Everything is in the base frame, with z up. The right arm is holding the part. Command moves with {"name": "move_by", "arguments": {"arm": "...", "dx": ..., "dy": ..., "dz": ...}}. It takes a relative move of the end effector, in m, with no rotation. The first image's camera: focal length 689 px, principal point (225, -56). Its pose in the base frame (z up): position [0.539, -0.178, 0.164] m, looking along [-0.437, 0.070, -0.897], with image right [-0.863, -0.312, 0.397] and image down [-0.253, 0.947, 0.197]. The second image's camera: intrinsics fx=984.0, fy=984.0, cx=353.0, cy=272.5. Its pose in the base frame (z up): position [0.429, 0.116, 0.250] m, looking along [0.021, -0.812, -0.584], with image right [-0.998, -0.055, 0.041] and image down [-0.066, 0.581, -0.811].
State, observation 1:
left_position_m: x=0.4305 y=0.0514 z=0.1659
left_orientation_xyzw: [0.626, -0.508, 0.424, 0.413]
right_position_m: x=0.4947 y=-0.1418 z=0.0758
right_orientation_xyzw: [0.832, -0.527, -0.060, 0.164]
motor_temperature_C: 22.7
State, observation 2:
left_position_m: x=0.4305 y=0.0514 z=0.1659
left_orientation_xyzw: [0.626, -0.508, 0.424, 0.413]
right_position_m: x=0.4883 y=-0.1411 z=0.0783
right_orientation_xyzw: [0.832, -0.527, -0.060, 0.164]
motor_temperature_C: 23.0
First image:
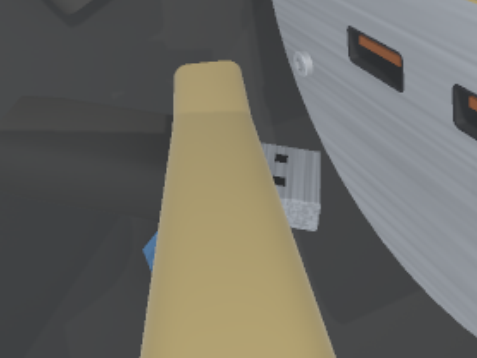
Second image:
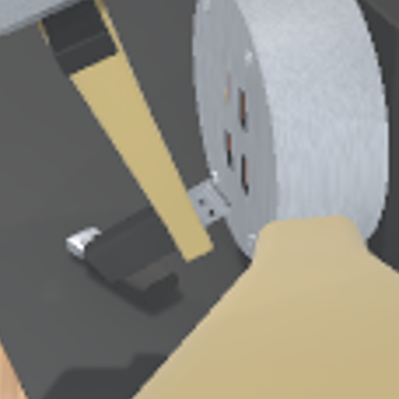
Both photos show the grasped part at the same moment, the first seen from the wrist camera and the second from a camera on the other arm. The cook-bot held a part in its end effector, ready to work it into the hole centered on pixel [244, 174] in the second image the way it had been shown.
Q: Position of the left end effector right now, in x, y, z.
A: x=0.4305 y=0.0514 z=0.1659
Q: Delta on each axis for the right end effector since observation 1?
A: x=-0.0064 y=0.0007 z=0.0025
